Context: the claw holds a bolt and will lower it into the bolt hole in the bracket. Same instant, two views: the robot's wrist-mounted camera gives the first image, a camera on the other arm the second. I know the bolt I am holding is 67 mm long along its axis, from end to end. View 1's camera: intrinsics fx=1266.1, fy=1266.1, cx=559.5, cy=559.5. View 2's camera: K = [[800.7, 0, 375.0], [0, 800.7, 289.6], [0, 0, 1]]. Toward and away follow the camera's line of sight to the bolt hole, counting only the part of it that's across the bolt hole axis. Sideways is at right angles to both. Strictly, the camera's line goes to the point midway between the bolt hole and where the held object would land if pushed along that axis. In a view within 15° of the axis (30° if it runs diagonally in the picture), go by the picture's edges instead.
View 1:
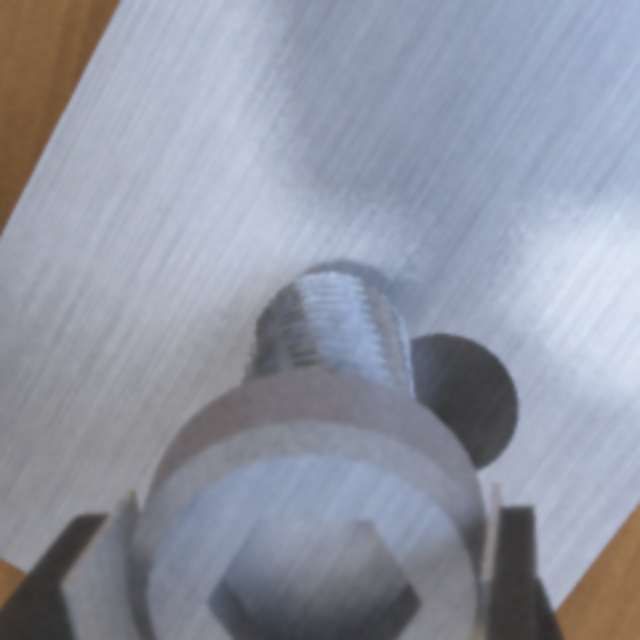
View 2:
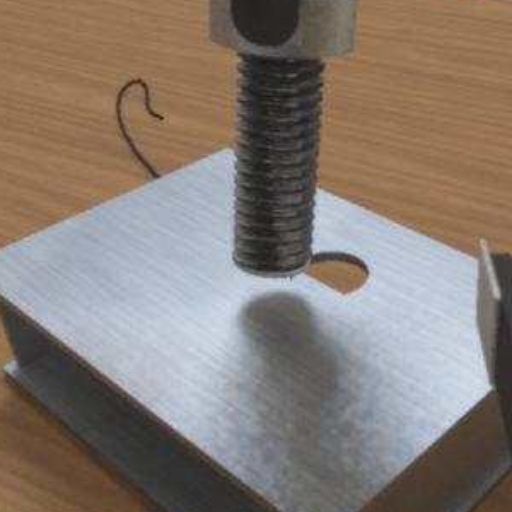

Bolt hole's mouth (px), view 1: (444, 407)
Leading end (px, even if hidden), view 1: (332, 344)
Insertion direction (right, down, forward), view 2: [0.01, 0.81, 0.59]
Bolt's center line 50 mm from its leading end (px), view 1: (321, 514)

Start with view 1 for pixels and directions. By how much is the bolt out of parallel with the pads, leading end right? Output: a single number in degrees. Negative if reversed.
-8
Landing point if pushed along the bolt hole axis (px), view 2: (275, 299)

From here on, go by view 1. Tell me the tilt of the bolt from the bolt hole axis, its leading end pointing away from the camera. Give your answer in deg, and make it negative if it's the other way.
0
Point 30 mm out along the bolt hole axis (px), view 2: (324, 173)

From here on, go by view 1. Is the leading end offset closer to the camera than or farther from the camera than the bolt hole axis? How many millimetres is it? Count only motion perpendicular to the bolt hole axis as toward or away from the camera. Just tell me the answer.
Closer, 3.7 mm
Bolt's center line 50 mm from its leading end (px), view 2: (281, 55)
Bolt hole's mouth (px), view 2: (329, 273)
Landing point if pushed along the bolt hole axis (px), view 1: (347, 324)
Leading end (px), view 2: (271, 261)
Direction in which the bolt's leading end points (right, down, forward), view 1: [-0.14, -0.47, 0.87]

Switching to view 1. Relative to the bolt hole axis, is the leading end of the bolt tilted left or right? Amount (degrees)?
Left, 10 degrees
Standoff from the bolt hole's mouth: 11.8 mm
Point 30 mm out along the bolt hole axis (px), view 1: (418, 477)
